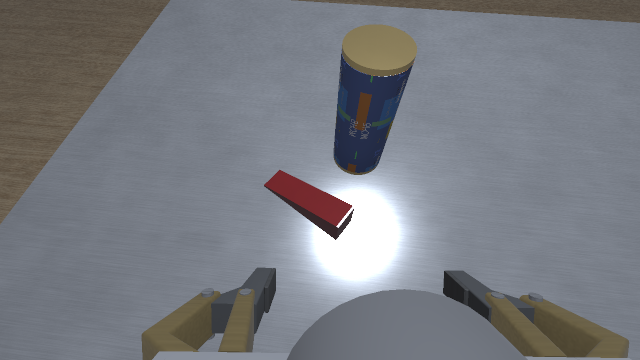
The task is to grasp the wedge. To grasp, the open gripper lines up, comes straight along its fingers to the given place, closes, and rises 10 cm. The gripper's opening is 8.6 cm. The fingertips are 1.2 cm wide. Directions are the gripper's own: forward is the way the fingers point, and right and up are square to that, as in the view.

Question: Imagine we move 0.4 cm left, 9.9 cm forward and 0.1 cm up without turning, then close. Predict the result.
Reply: It slips out as the fingers close.

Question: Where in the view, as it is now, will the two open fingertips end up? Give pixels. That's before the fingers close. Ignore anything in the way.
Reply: (290, 227) and (387, 228)

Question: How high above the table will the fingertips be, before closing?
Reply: 2.5 cm

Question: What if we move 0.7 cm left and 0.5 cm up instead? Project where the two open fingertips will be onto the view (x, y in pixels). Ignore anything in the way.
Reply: (262, 269) and (429, 271)

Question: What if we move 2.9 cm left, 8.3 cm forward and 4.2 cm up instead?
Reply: (257, 182) and (363, 183)
